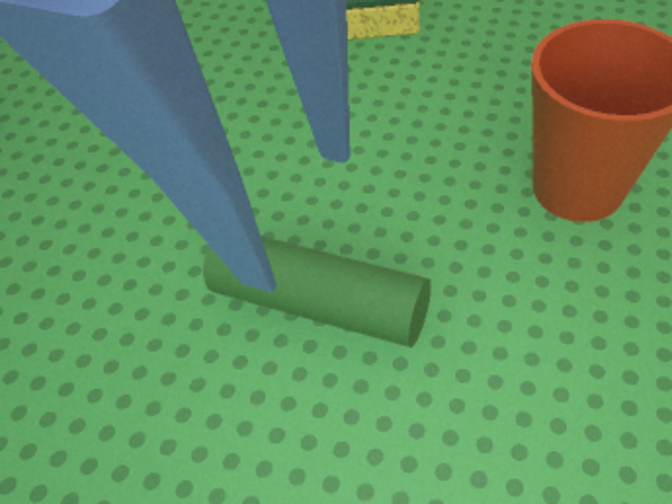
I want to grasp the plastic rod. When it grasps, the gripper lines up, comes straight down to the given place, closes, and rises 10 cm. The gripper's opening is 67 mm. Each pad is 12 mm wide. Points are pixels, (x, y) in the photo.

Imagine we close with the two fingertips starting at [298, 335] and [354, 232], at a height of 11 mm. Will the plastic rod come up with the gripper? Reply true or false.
true
